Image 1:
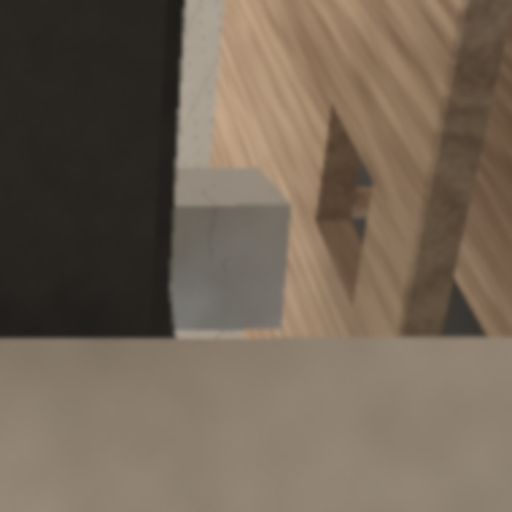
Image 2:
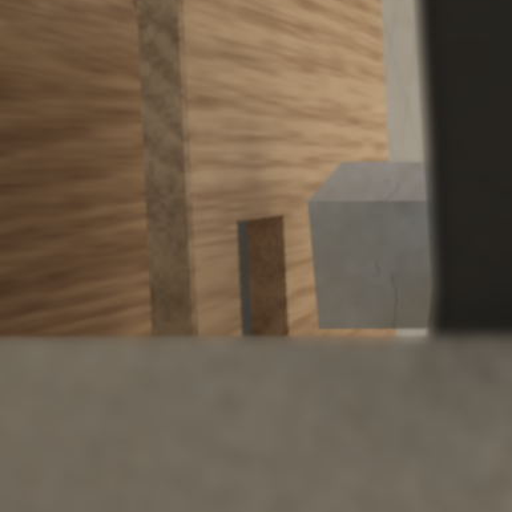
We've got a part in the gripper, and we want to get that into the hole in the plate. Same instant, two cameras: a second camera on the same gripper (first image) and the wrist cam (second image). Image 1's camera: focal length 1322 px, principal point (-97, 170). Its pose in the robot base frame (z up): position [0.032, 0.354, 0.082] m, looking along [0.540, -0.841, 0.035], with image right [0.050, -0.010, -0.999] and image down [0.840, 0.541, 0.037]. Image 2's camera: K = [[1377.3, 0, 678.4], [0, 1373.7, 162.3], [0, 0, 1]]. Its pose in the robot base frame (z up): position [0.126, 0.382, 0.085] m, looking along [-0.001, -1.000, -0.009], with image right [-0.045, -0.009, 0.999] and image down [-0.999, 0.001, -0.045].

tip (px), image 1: (269, 245)
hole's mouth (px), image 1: (342, 203)
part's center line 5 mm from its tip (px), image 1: (223, 246)
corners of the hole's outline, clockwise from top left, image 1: (332, 102), (373, 182), (352, 307), (315, 221)
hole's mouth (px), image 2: (264, 291)
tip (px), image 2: (330, 242)
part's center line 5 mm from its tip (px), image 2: (377, 242)
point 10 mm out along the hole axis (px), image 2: (357, 287)
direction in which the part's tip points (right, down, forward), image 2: [-1.00, 0.00, 0.01]
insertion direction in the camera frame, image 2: [-1.00, 0.04, 0.01]
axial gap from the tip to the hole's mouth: 7 mm
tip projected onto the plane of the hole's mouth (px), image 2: (260, 245)
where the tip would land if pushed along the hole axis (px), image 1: (337, 243)
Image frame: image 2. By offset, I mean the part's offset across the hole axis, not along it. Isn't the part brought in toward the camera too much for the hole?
Yes
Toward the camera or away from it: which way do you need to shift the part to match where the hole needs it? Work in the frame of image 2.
Away
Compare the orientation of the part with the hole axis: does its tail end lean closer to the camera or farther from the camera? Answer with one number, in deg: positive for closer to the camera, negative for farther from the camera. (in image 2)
0.0
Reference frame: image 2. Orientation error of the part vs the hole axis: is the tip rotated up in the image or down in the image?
up
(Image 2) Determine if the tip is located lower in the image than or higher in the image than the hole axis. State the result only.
higher
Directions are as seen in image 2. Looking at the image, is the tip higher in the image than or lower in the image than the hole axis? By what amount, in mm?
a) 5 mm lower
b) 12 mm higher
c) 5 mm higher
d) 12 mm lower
c
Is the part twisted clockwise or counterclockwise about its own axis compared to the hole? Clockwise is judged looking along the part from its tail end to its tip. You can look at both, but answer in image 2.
counterclockwise
